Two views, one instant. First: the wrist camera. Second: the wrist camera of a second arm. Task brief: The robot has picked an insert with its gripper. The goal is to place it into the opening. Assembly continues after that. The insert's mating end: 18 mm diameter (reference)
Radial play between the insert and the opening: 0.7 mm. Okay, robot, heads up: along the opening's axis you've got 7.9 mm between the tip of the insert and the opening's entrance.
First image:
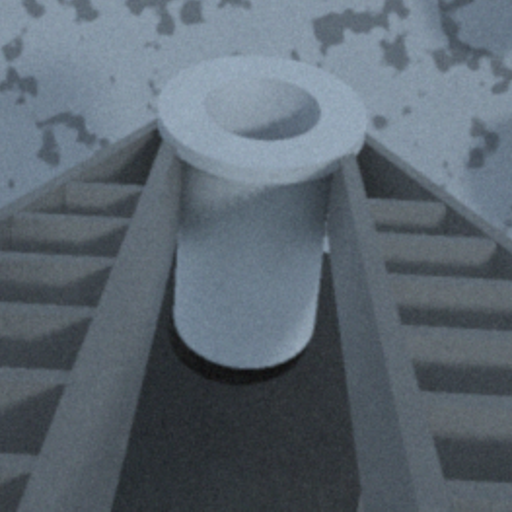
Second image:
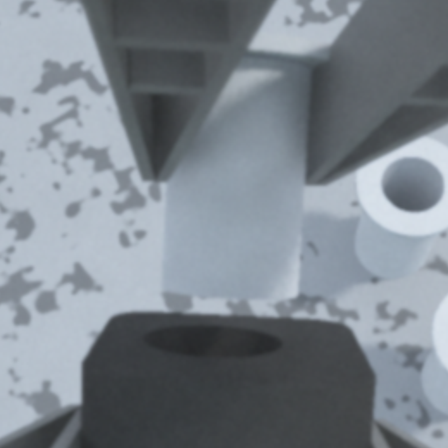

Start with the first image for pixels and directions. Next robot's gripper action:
Tilt the insert's rear end 3.8 degrees toward the viewer, pivoting on its tip. Move the insert 0.6 mm to the left and 5.2 mm away from the viewer. Then guide it straight in.
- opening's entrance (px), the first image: [238, 328]
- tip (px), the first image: [244, 315]
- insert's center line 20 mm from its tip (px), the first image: [255, 188]
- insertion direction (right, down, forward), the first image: [-0.04, 0.87, 0.50]
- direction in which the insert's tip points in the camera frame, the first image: [-0.07, 0.90, 0.44]
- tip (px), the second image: [229, 291]
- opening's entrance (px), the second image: [212, 340]
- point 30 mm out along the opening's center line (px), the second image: [222, 119]
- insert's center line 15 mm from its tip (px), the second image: [235, 176]
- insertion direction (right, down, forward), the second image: [-0.04, 0.98, 0.18]
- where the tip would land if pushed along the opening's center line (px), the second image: [226, 349]
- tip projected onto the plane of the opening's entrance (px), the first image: [242, 358]
